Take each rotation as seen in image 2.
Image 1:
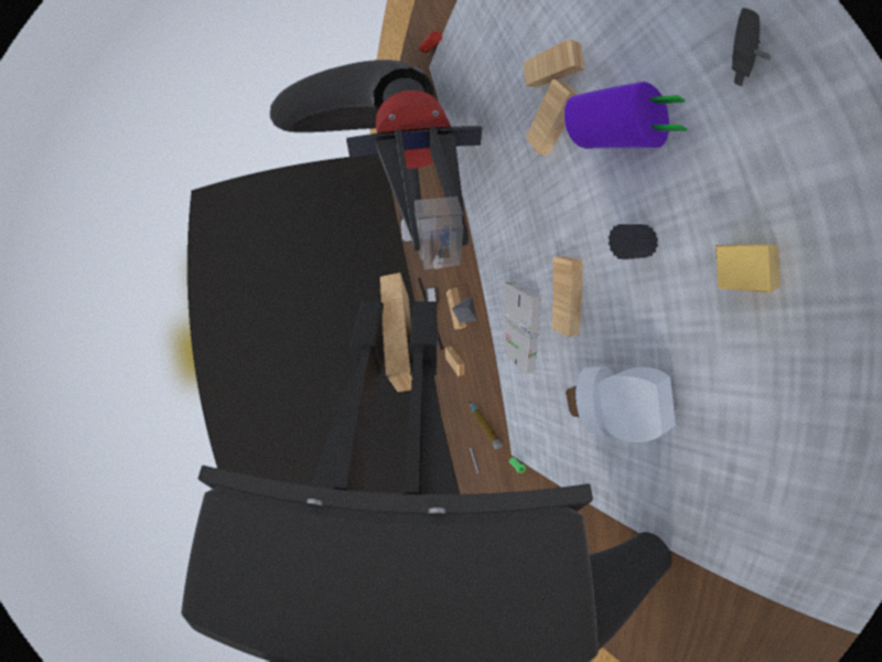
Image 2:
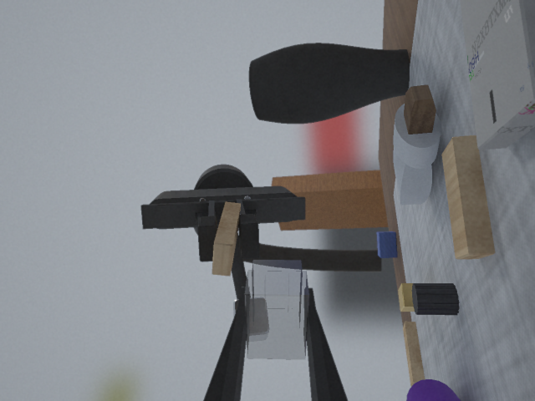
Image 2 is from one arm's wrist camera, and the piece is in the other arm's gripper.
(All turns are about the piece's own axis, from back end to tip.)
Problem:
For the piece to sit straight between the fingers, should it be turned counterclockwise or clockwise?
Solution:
counterclockwise
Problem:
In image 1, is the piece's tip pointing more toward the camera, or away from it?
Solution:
away
